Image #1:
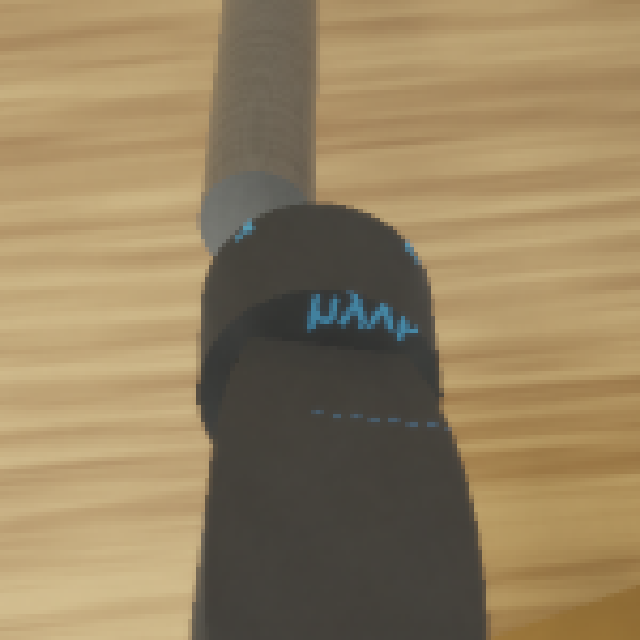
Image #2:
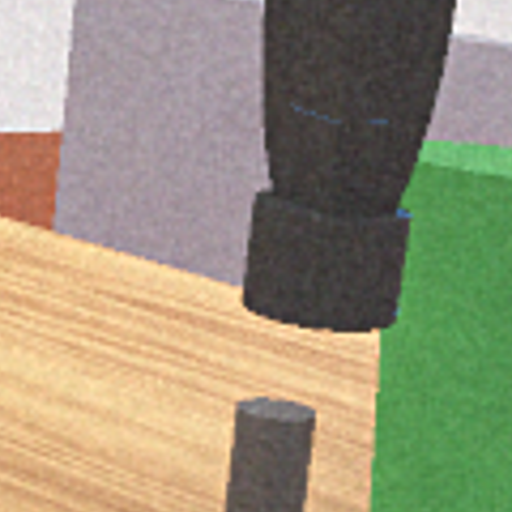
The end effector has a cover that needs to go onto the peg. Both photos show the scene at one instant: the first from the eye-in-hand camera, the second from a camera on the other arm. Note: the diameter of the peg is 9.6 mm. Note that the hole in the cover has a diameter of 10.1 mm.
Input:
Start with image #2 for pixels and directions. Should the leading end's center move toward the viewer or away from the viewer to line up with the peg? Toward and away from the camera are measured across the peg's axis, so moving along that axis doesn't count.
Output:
away
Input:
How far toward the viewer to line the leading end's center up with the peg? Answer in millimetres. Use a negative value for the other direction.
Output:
-3.6
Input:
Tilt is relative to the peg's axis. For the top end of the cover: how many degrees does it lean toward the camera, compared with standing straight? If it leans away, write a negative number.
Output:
+2°
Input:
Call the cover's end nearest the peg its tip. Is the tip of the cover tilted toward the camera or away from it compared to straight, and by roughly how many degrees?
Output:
Away from the camera, 2°
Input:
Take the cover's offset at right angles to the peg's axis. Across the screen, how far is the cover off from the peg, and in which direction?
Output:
3.5 mm to the right
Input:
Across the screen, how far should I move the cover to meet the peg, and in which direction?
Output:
3.5 mm to the left
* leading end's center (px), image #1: (316, 306)
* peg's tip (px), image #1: (256, 225)
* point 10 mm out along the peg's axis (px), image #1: (252, 287)
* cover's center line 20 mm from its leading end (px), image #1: (322, 458)
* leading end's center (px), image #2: (318, 311)
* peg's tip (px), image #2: (276, 408)
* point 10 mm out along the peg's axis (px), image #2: (286, 326)
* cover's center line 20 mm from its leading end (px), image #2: (340, 141)
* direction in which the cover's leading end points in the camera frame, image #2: [-0.11, 0.96, 0.27]
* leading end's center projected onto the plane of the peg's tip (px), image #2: (305, 419)
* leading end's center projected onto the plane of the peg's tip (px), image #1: (317, 225)
